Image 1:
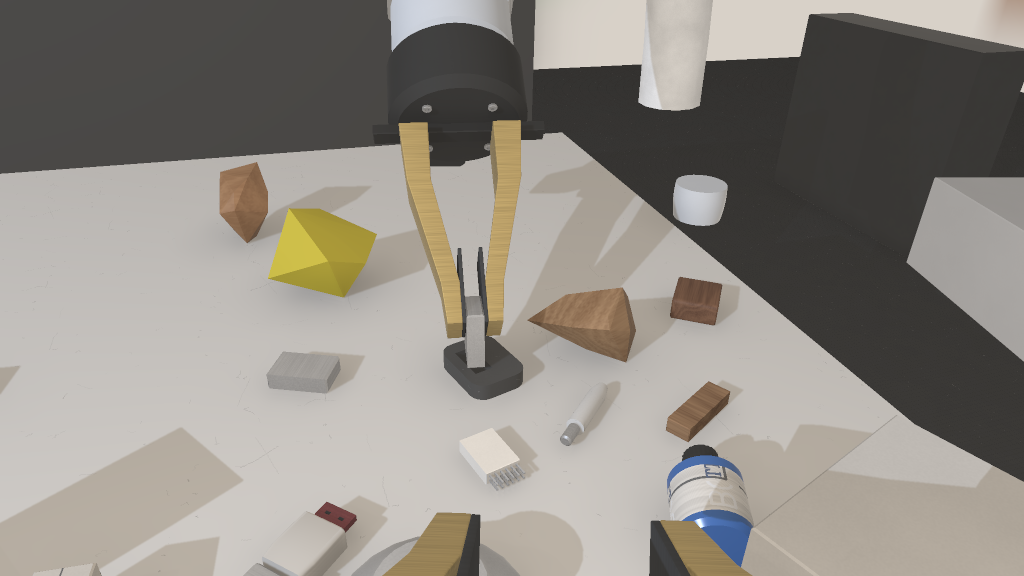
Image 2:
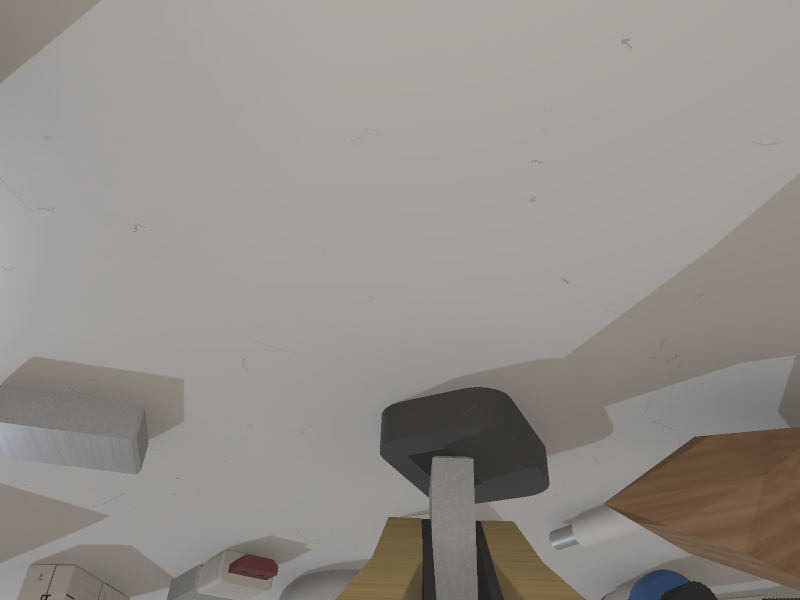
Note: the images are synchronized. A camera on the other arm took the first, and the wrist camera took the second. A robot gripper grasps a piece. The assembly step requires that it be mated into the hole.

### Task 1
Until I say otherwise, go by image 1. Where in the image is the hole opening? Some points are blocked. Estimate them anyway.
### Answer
[473, 360]

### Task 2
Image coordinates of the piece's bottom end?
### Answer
[474, 357]

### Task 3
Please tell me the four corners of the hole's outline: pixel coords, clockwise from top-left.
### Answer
[454, 353], [471, 347], [492, 367], [475, 373]

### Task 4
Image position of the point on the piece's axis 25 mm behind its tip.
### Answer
[473, 314]

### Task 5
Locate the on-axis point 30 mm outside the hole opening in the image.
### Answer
[472, 308]

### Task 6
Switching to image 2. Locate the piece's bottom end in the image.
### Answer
[449, 473]

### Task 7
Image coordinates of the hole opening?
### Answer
[446, 470]

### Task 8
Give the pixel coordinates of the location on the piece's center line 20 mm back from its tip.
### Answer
[451, 568]

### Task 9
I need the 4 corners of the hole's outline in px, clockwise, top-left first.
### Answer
[406, 455], [448, 448], [483, 484], [444, 490]

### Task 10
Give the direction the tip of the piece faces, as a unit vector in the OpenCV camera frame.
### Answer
[0.04, -0.79, 0.61]

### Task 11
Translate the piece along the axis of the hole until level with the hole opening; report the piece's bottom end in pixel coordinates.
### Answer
[449, 468]

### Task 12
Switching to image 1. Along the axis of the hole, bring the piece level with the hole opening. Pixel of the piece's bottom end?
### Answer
[474, 359]

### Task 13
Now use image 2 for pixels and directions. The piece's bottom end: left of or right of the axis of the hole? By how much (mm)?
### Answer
right, 0.8 mm

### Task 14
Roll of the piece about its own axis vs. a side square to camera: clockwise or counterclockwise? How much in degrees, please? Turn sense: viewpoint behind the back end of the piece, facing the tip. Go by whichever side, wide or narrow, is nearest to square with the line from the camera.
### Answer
clockwise, 4 deg

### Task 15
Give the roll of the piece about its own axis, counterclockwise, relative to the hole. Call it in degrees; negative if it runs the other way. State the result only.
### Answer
-26

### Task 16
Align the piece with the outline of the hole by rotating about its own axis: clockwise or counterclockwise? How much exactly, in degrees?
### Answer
counterclockwise, 26 deg

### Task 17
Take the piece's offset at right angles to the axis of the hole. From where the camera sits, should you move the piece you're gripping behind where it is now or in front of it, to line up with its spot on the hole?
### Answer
Behind
